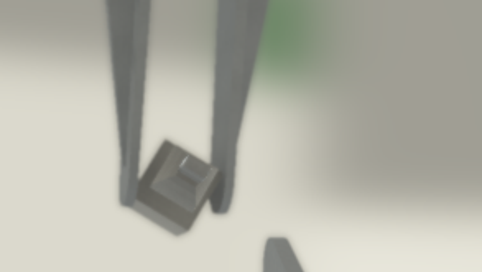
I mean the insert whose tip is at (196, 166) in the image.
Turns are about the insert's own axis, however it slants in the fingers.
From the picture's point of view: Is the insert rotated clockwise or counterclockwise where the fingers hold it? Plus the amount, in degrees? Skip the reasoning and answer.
clockwise, 27°
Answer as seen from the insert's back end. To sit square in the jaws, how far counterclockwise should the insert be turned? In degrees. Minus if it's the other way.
-27
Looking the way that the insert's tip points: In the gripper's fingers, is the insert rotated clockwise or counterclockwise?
counterclockwise
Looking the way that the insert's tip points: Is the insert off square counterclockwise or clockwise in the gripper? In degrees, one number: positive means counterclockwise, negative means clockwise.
27
